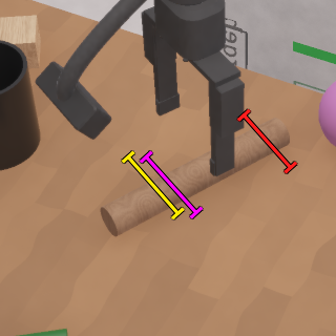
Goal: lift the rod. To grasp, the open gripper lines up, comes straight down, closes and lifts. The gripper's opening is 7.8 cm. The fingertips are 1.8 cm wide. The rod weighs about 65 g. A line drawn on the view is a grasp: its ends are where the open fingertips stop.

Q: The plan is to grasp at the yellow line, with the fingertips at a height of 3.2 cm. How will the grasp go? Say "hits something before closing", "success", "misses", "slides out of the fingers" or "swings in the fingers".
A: misses
